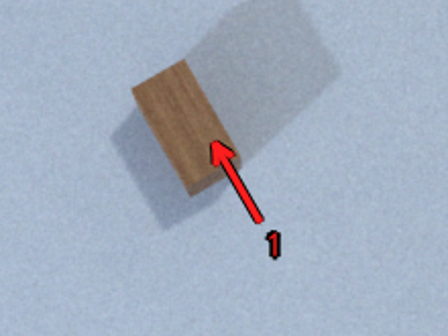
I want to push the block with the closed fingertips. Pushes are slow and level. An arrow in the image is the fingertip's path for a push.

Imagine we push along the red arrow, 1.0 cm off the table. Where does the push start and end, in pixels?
From (258, 220) to (215, 144)

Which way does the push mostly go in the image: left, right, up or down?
up

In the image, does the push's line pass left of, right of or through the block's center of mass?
Right of it

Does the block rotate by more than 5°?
Yes
